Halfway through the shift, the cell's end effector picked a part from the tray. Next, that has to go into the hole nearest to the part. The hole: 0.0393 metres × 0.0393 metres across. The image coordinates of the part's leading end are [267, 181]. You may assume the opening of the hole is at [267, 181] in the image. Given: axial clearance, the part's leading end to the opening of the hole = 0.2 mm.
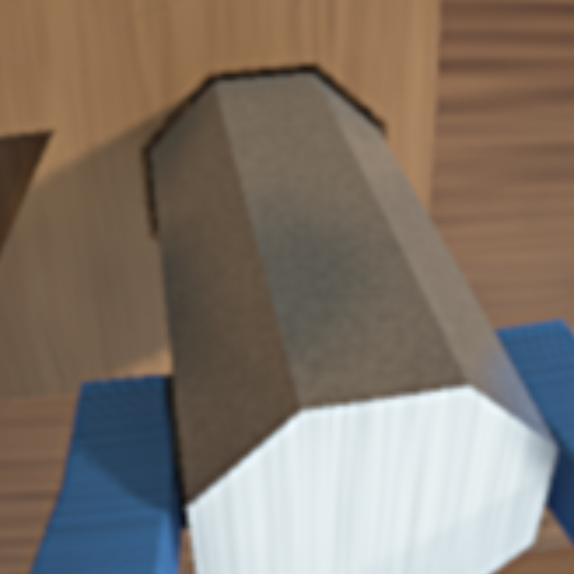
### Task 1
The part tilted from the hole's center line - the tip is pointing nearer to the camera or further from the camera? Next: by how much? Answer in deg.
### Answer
0°
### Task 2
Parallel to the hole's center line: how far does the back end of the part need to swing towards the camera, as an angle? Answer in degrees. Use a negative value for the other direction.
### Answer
0
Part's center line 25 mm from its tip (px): [293, 264]
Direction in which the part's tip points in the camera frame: [-0.13, -0.51, 0.85]
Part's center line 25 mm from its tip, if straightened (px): [293, 264]
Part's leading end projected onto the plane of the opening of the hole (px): [267, 180]
